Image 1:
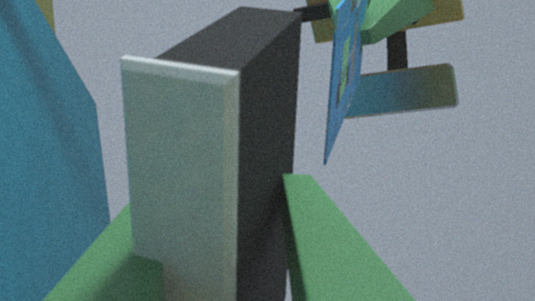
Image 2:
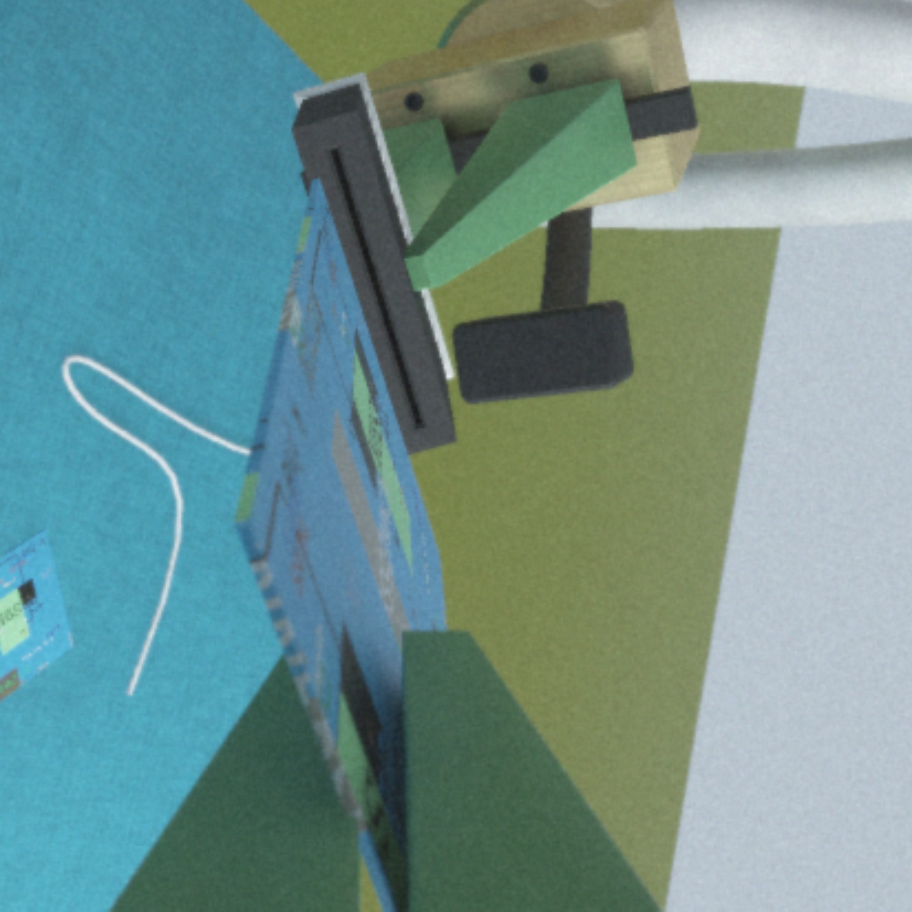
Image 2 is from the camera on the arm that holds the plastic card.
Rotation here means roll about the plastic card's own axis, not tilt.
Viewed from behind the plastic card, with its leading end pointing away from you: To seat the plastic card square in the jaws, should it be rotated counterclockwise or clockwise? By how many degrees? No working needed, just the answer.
16 degrees clockwise

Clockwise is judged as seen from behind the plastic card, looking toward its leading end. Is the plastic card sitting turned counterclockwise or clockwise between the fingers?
counterclockwise

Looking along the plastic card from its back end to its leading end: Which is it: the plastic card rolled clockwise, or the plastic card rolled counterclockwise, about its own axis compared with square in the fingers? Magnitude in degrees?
16 degrees counterclockwise

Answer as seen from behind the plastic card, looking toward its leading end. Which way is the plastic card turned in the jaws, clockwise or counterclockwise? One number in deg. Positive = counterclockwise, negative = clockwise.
16

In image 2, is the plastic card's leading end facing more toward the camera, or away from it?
away
